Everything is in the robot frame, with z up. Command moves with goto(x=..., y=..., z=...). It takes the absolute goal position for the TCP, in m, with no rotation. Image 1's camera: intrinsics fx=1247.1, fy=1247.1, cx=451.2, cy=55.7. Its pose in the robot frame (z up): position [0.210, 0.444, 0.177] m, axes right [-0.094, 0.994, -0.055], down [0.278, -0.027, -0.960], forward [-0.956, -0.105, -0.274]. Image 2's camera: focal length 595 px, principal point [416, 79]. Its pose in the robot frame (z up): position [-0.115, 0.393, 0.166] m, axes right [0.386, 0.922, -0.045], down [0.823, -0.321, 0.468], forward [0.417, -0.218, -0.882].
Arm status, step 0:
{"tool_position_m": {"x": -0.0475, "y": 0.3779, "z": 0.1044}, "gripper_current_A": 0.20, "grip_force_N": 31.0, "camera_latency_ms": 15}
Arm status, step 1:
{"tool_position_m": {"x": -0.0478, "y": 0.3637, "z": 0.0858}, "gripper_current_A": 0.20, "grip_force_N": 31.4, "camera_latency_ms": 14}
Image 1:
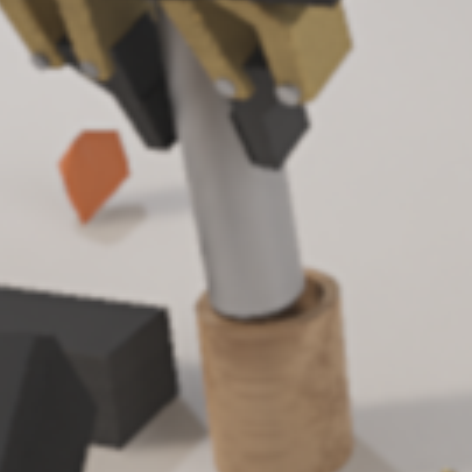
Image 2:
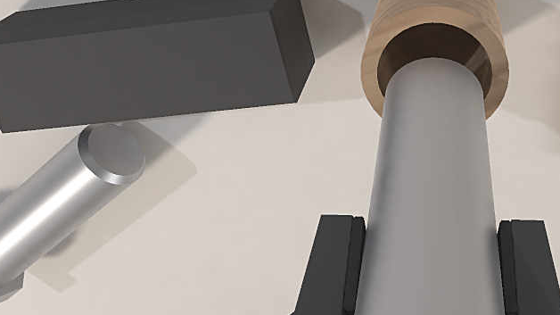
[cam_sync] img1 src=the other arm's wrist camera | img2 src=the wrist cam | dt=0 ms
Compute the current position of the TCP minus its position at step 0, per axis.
{"x": -0.0003, "y": -0.0142, "z": -0.0186}
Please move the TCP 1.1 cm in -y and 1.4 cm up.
goto(x=-0.0478, y=0.3527, z=0.0998)
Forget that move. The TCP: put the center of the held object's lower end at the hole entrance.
goto(x=-0.0513, y=0.3651, z=0.0837)
